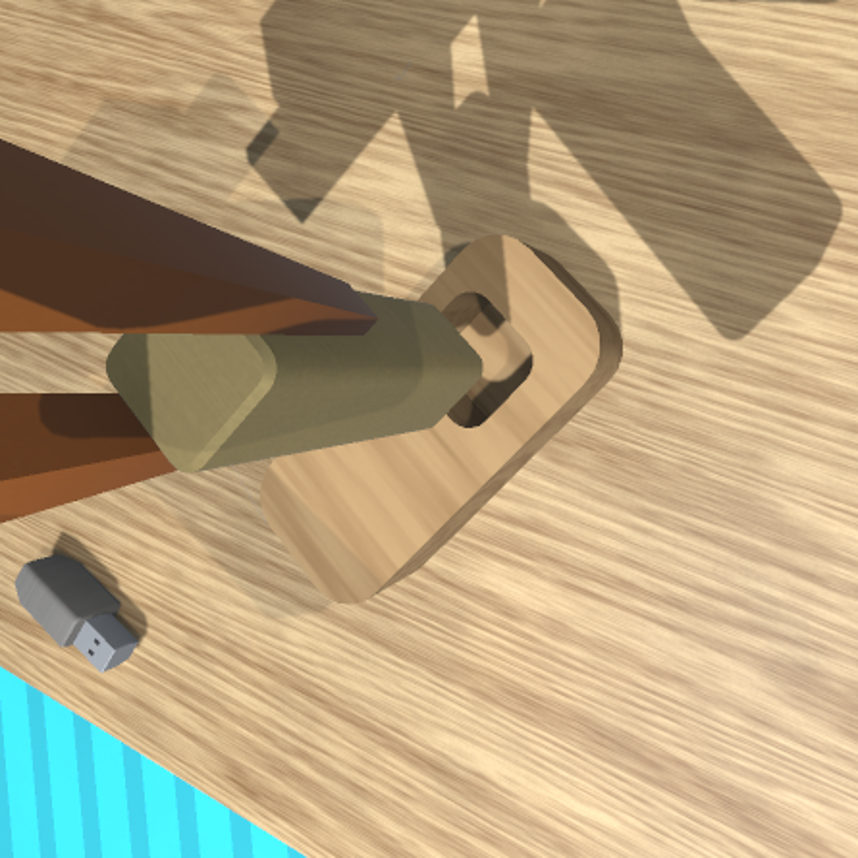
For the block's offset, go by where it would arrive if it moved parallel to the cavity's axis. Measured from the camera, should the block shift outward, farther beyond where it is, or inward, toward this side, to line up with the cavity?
Inward
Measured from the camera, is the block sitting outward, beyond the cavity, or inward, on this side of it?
Outward
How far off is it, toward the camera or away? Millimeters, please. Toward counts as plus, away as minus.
-1 mm
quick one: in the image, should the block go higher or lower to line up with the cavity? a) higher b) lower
a
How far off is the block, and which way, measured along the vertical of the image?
1 mm toward the bottom
